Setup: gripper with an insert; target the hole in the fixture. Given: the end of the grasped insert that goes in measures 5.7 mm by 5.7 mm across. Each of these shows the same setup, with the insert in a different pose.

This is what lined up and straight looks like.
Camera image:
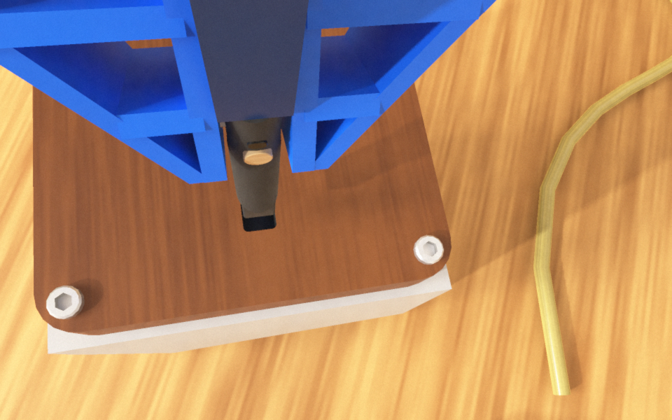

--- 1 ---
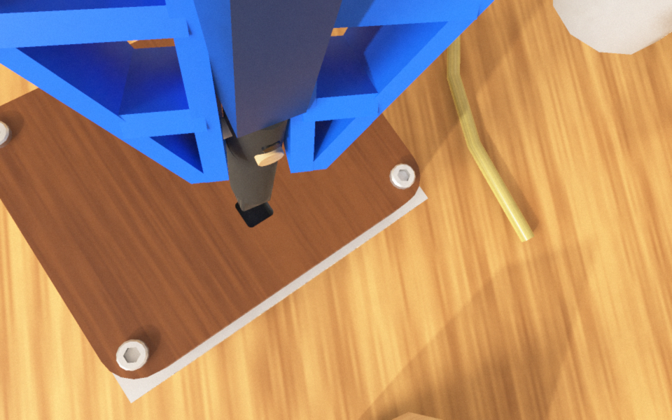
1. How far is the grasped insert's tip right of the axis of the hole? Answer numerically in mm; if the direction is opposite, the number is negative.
-1

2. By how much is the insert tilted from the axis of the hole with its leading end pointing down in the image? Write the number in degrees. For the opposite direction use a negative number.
0

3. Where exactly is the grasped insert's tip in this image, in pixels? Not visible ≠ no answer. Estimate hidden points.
(250, 192)

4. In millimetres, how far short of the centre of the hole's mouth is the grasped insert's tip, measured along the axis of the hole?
Hard to tell from nearly end-on: about 13 to 25 mm. A look from the side would settle it.

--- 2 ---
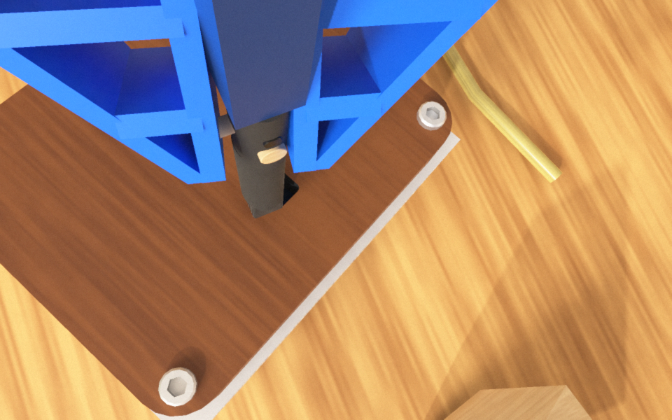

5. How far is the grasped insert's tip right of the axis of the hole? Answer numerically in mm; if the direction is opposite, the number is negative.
-2

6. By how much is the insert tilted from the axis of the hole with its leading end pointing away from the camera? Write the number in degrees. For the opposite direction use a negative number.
1

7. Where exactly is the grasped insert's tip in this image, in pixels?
(263, 200)

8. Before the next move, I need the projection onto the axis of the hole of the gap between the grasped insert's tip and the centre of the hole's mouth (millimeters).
0 mm
